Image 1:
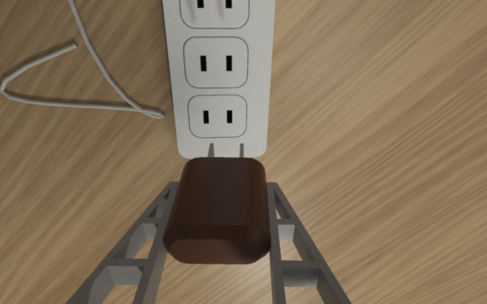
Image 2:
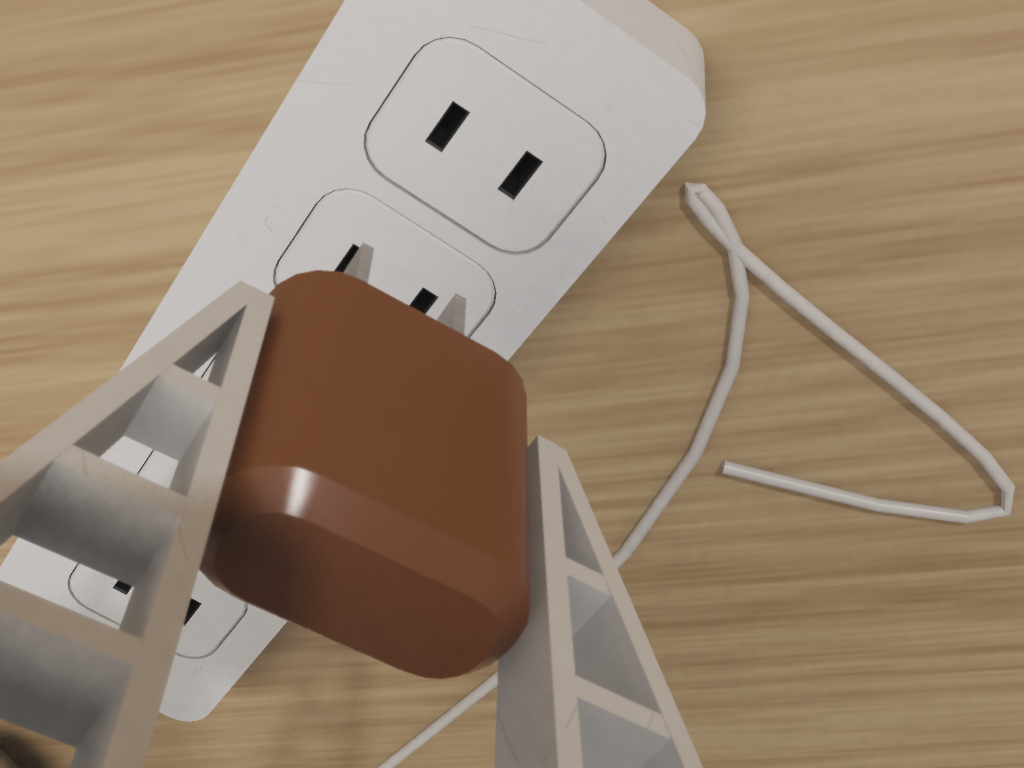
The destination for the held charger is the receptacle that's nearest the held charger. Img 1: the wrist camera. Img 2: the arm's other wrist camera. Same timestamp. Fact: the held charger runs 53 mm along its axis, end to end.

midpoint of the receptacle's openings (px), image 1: (217, 117)
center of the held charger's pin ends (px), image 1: (227, 148)
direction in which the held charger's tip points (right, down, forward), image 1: [0.01, -0.56, 0.83]
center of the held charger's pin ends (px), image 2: (402, 288)
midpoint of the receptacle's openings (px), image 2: (483, 151)
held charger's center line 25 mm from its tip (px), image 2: (385, 409)
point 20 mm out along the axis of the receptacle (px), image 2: (464, 215)
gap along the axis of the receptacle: 39.7 mm
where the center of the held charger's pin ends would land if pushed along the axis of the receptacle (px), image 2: (451, 148)
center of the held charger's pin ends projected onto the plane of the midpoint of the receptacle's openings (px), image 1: (225, 112)

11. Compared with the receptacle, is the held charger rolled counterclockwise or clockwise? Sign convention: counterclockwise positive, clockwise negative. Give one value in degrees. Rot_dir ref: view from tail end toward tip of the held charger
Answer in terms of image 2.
1

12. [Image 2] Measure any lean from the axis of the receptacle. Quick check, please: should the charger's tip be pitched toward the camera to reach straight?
Yes

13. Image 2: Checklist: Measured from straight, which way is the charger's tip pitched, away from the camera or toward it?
The tip is pitched 3° away from the camera.

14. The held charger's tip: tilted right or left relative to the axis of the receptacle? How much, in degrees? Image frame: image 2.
6° left

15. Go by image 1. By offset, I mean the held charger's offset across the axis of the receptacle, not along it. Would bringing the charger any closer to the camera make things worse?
Yes

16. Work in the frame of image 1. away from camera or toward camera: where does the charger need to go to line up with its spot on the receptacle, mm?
away from camera, 2.5 mm
